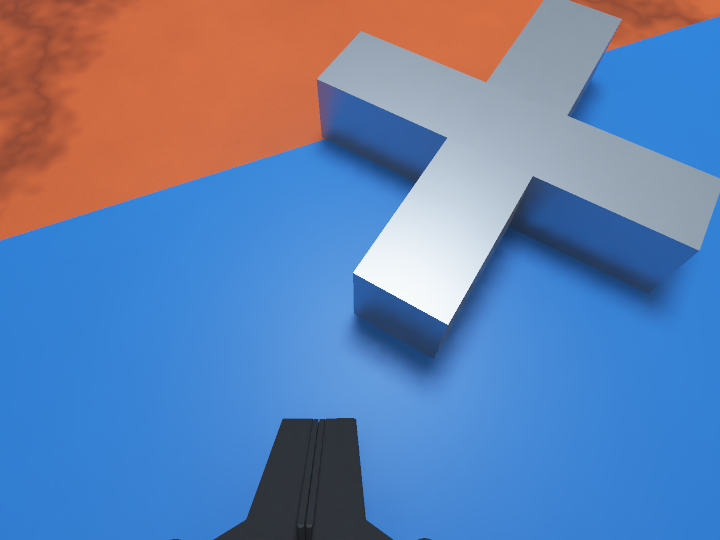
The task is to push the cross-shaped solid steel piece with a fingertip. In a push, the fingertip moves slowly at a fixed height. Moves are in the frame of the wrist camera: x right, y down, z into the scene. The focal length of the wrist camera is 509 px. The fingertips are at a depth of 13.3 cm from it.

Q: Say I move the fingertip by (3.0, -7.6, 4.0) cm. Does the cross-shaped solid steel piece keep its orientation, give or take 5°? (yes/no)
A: no

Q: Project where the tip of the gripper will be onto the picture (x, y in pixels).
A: (417, 174)

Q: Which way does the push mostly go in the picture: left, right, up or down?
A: up
